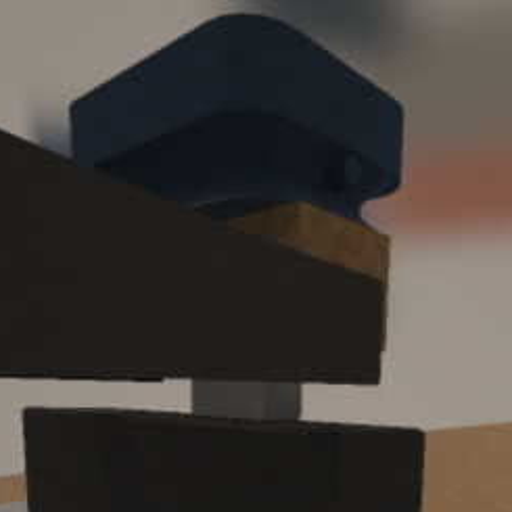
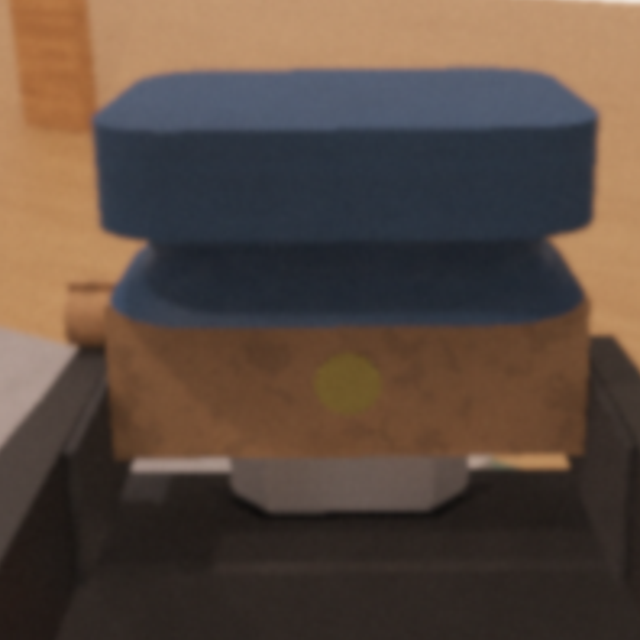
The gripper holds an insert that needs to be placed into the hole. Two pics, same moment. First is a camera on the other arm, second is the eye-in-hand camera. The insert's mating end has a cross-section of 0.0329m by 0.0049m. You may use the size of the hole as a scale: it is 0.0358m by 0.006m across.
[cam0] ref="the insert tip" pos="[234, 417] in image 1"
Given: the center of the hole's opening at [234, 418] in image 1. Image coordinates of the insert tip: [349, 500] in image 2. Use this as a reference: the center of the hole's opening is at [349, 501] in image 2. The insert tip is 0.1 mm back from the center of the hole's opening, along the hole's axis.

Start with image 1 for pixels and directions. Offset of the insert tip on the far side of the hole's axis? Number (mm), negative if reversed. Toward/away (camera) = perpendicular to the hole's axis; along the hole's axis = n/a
0.0
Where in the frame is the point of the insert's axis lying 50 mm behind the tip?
[234, 151]
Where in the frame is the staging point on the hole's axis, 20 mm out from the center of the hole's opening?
[234, 316]
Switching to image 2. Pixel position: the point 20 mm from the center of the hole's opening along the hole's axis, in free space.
[348, 366]
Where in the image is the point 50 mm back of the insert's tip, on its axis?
[345, 141]
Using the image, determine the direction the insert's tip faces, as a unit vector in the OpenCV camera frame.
[0.01, 0.97, 0.25]
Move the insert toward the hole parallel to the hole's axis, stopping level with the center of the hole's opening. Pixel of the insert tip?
[349, 501]
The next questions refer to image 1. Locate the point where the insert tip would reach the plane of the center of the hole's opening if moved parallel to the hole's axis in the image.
[234, 418]
